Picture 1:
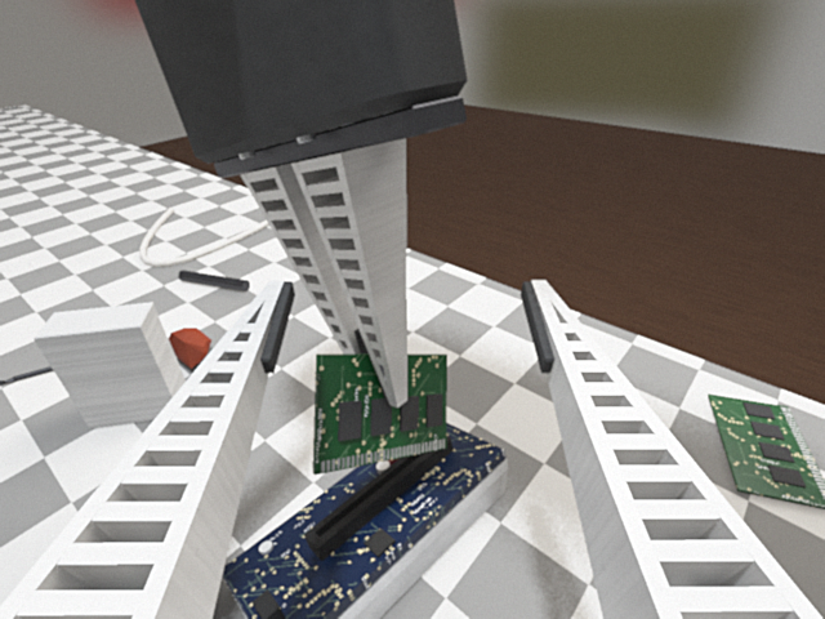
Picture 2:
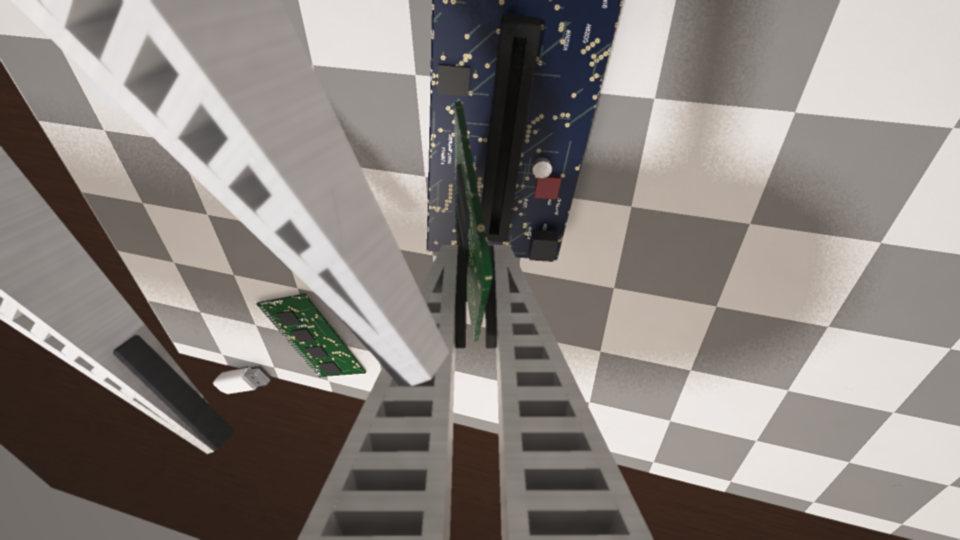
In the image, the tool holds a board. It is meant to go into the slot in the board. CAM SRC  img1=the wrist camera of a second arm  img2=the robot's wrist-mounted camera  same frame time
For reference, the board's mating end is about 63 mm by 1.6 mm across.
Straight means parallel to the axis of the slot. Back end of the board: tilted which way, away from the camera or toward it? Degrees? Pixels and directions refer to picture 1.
Away from the camera, 24°
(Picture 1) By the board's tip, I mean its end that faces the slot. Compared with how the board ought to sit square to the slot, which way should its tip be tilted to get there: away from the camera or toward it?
Away from the camera
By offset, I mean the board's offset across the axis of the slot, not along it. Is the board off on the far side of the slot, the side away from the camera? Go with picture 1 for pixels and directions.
No
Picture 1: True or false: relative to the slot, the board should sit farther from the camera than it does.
True
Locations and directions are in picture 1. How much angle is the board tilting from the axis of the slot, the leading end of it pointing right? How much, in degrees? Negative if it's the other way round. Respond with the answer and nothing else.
-19
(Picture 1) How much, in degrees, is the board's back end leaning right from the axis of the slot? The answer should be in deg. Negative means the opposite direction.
+19
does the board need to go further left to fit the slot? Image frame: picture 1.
yes
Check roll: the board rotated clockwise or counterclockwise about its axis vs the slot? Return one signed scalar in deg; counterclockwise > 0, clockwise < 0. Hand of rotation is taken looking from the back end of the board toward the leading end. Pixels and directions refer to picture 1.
+5
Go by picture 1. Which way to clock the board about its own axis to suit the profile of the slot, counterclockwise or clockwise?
clockwise
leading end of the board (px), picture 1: (387, 459)
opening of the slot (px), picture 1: (383, 481)
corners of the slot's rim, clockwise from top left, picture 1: (314, 532), (435, 436), (441, 438), (319, 537)
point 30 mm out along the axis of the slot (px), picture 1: (364, 422)
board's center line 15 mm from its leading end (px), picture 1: (388, 418)
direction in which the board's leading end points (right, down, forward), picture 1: [-0.01, 1.00, -0.08]
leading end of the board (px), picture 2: (457, 176)
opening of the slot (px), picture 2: (505, 150)
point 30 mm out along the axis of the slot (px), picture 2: (508, 208)
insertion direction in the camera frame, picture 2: [0.00, -0.68, 0.73]
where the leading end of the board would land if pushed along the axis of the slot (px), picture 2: (460, 139)
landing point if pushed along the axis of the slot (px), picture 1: (400, 500)
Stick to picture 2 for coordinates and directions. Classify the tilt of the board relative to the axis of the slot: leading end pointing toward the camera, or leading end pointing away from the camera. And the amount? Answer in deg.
toward, 29 degrees
